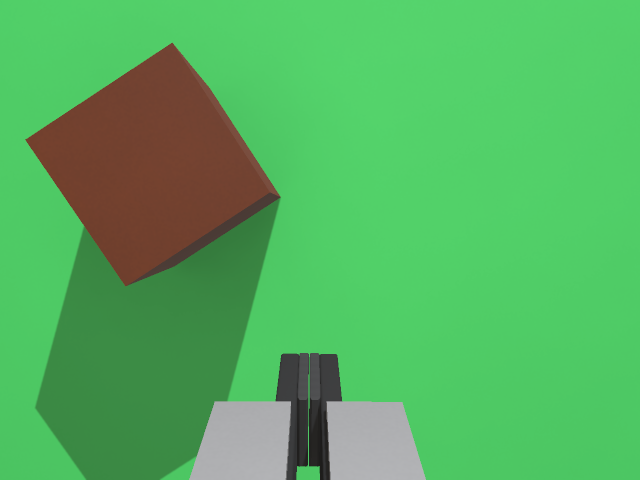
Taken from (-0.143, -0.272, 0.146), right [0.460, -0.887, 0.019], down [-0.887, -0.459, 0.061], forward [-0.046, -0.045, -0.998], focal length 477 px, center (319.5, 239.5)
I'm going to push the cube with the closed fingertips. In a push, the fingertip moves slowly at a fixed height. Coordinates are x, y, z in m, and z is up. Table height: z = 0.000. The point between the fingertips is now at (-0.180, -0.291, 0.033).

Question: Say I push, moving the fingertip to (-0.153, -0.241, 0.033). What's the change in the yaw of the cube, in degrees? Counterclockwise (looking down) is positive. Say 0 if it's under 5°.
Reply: 0
